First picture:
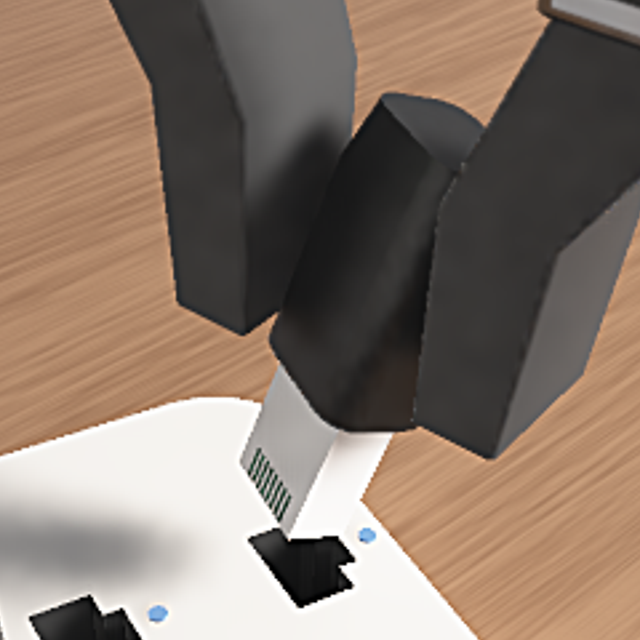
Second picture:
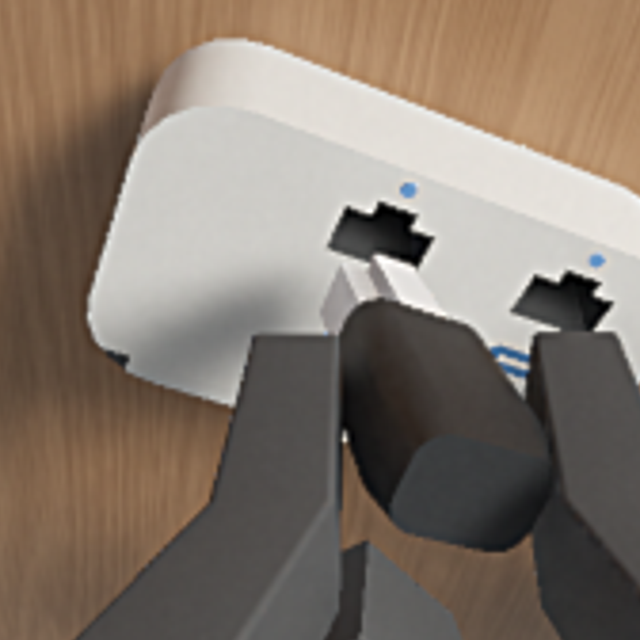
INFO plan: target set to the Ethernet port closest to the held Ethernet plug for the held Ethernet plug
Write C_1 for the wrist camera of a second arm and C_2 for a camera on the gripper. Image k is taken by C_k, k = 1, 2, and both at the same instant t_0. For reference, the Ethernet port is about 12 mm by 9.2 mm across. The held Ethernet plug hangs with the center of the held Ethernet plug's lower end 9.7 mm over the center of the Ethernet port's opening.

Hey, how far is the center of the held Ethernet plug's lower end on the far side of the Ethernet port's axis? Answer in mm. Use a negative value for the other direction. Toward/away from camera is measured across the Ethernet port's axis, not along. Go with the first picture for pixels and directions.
-0.7
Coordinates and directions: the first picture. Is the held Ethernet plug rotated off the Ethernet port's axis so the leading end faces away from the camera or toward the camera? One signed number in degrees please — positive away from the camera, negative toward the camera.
-4.7
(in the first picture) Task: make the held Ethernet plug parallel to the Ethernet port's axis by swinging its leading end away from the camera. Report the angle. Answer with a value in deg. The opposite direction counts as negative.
4.7
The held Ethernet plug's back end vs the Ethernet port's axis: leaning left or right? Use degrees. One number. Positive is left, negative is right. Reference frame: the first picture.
-18.6
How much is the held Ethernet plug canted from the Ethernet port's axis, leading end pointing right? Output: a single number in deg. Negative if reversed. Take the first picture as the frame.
-18.6
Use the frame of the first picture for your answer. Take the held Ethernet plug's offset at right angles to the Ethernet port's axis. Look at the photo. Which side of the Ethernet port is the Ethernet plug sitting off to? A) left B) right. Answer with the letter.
A
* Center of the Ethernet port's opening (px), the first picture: [299, 562]
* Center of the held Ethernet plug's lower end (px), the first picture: [289, 499]
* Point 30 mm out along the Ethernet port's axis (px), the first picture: [307, 331]
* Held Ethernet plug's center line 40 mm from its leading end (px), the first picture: [452, 143]
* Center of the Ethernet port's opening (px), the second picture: [380, 243]
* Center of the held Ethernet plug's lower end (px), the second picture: [374, 301]
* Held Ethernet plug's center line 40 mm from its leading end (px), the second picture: [471, 491]
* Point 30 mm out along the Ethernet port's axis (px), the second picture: [379, 416]
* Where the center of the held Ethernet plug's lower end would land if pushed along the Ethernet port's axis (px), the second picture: [375, 251]
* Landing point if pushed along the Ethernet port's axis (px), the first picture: [287, 566]
